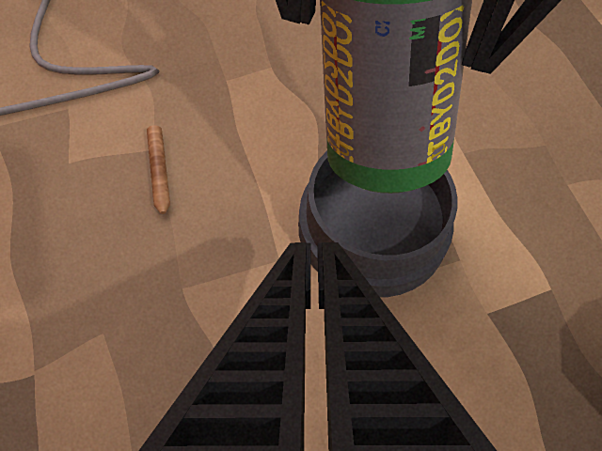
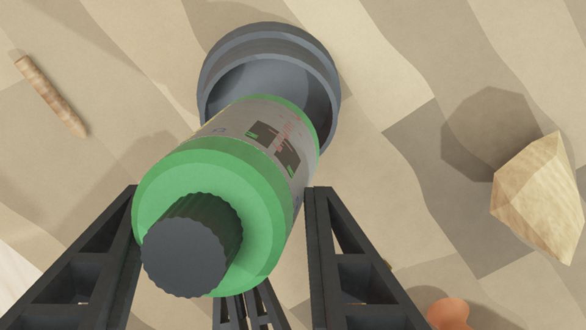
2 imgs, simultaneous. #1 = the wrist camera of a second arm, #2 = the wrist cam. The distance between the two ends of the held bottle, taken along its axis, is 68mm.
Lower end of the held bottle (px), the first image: (388, 159)
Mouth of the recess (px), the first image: (382, 193)
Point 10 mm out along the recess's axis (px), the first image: (388, 172)
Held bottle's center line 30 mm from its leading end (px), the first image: (393, 44)
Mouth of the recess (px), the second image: (268, 118)
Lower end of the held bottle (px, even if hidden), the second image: (265, 147)
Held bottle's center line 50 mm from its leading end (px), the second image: (213, 216)
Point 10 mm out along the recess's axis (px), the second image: (268, 135)
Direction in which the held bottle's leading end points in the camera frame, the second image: [0.16, -0.29, 0.94]
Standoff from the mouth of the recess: 15.5 mm
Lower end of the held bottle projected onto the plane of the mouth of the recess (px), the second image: (265, 119)
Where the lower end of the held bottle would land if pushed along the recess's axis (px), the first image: (379, 193)
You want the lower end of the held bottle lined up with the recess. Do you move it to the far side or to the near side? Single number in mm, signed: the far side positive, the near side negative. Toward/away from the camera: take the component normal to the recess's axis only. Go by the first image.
0.3
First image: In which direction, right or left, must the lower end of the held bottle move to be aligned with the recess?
Right
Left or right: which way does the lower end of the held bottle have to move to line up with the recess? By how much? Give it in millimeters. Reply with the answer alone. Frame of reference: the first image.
Right, 0.9 mm
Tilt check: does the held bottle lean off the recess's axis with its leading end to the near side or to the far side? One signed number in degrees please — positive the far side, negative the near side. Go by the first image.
-15.3
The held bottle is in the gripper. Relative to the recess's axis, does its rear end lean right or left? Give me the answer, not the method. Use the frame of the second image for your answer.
Left
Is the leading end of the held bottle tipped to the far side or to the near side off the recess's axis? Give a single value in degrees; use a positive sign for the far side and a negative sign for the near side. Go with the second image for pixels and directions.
15.0
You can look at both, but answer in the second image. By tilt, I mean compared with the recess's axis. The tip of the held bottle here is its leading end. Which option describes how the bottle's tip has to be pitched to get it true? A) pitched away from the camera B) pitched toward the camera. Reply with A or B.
B
